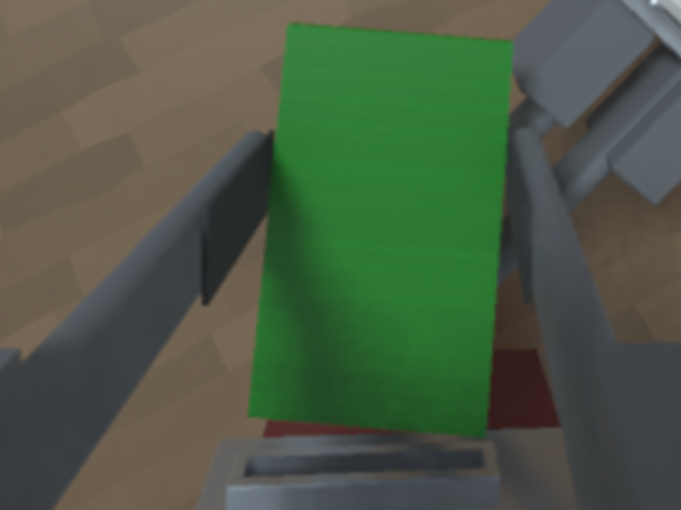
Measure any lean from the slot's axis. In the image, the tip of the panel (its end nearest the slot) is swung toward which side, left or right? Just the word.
left
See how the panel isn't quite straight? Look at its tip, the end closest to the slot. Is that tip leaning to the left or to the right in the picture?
Left
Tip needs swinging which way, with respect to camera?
Away from the camera.
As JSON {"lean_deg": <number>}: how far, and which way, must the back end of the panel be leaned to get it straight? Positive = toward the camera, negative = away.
{"lean_deg": 2}
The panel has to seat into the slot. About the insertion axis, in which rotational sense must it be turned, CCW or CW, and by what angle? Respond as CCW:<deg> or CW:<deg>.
CCW:5
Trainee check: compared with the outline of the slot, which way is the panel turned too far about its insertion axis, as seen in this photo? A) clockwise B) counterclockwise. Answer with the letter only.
A
